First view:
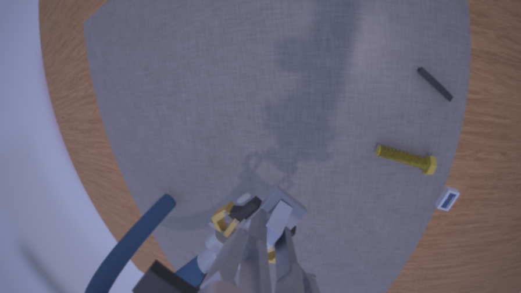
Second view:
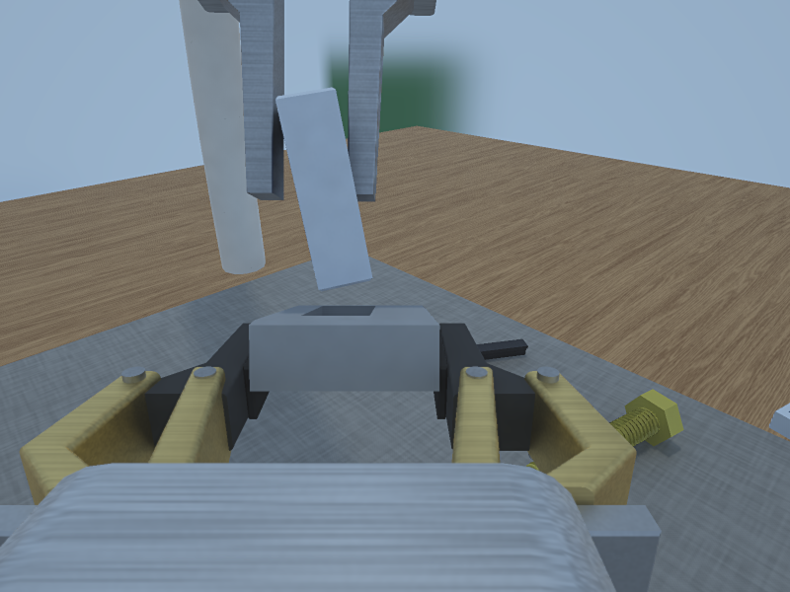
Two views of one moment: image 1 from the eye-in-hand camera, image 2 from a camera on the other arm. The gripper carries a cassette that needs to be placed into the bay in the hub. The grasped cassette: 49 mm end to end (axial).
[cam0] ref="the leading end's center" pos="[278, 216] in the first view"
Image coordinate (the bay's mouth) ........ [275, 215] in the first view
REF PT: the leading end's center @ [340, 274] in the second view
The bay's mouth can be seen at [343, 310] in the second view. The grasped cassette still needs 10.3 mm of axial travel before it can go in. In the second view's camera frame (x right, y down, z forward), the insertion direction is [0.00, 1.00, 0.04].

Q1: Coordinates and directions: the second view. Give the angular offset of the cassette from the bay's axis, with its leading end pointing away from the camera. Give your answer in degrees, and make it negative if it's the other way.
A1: 11.8

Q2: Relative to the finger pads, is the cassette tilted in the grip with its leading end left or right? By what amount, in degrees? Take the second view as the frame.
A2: Right, 11.0°

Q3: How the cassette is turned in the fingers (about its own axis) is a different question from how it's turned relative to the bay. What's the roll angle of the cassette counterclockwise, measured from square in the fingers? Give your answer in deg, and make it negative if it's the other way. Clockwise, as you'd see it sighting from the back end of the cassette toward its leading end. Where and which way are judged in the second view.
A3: 11.5

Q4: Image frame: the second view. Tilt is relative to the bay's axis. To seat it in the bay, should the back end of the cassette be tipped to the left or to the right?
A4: right

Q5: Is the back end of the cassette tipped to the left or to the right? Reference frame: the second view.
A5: left

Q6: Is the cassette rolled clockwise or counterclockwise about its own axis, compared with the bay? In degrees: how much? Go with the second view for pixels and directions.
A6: Counterclockwise, 10.1°

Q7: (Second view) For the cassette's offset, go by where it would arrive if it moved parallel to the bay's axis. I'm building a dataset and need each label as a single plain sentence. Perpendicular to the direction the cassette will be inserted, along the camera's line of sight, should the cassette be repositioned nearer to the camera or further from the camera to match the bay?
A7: It should be repositioned nearer to the camera.

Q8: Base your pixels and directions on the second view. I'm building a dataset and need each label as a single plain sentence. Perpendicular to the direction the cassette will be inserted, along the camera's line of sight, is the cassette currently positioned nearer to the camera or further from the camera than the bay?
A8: It is positioned further from the camera.

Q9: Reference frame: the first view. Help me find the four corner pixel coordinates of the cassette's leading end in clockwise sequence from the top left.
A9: [281, 200], [292, 207], [275, 230], [264, 223]

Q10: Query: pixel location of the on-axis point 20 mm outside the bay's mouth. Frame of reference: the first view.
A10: [276, 224]

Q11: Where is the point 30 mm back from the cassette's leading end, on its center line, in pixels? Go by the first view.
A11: [269, 231]

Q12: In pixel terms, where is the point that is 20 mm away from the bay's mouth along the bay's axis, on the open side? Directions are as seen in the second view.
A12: [342, 239]

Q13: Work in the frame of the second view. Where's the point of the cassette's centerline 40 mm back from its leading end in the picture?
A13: [310, 133]

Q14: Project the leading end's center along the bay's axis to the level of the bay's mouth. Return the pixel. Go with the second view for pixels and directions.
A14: [340, 309]

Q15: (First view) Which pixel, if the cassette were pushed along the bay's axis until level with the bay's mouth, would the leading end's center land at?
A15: [277, 211]

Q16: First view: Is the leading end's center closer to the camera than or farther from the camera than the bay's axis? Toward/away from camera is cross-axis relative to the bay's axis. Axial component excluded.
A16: Closer

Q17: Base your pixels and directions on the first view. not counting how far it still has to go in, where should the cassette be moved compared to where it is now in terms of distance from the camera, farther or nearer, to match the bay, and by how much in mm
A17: farther, 4 mm
